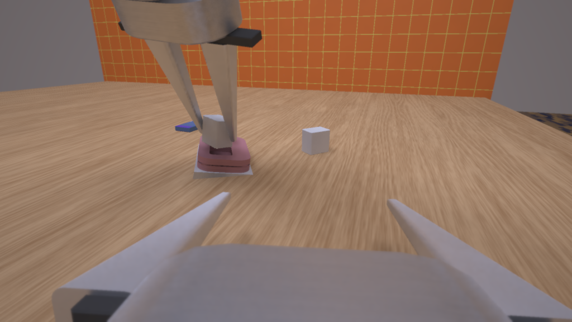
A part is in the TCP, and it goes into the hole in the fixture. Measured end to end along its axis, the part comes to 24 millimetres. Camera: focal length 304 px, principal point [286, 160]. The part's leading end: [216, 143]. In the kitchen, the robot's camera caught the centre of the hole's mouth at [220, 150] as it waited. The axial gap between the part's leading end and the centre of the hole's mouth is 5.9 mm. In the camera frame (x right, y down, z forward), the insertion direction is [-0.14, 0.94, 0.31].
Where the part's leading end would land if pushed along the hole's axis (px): [216, 150]
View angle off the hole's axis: 73°
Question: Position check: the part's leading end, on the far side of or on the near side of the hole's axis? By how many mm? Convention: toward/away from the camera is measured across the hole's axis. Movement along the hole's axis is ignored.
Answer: Unclear from this view: probably between 9.0 mm to the near side and 4.0 mm to the far side. A closer look or another angle would help.
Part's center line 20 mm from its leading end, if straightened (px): [218, 121]
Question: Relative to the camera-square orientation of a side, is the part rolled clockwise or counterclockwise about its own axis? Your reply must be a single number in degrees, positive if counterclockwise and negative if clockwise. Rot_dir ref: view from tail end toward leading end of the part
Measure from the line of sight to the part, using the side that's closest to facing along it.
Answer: 33
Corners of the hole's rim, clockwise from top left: [209, 145], [231, 146], [232, 155], [209, 154]
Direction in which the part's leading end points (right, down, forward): [-0.14, 0.94, 0.31]
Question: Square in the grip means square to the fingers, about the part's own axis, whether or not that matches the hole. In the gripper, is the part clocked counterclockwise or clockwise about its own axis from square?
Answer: Clockwise
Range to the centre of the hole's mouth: 28.0 cm
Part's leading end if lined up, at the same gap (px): [221, 144]
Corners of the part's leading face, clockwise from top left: [200, 141], [217, 139], [233, 146], [215, 148]
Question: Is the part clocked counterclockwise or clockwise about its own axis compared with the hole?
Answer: Counterclockwise
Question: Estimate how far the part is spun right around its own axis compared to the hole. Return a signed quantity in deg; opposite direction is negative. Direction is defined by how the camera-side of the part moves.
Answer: 32
